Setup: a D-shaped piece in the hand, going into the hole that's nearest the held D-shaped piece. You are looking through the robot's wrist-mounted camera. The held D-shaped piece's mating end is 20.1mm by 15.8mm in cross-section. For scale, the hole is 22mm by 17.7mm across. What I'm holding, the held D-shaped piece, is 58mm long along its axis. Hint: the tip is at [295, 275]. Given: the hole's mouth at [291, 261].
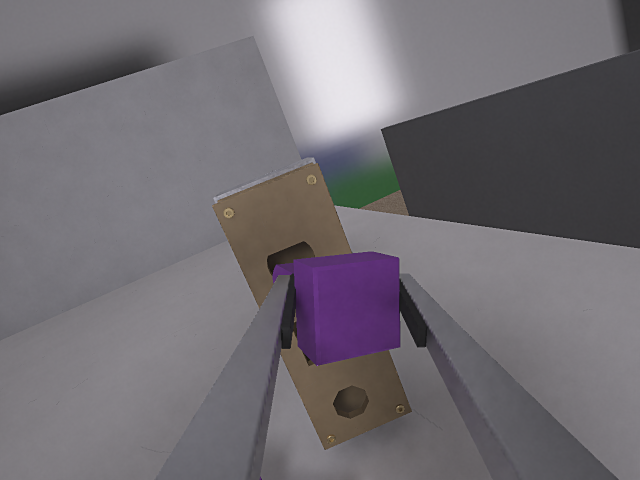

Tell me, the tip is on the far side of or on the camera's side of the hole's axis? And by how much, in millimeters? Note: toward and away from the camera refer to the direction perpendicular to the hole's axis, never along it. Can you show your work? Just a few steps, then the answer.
Tip at [295, 275], hole at [291, 261]
Gap along the axis ≈ 11.9 mm
Pushed straight in, it lands at [293, 268]
Its miss has a component of 6.7 px away from the camera
Scale that way ≈ 2.11 px/mm
Offset = 6.7 / 2.11 = 3.2 mm
=> 3.2 mm to the far side
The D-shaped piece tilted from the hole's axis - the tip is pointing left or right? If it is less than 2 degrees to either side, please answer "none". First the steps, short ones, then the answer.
Tip at [295, 275]
50 mm back along its center line: [349, 304]
If it were straight, that would be at [307, 325]
The difference has a component of 45.3 px right
At about 3.29 px/mm, that's 45.3 / 3.29 = 13.8 mm
Its rear end leans asin(13.8 / 50) = 16° that way, so its tip points left
=> left
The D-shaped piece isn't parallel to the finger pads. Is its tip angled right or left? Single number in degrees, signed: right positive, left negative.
-23
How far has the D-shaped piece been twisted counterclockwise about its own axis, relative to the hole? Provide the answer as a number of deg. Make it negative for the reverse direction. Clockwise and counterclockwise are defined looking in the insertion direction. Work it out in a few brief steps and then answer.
Across its tip, its midline runs from [294, 257] to [296, 293]
Matched to the hole, that would run from [288, 259] to [302, 291]
So it's rolled about 20° clockwise
=> -20
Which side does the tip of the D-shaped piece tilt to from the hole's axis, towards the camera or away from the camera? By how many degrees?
2 degrees away
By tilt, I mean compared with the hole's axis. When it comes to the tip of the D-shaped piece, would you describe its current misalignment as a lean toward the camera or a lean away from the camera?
Away
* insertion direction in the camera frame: [-0.14, -0.21, 0.97]
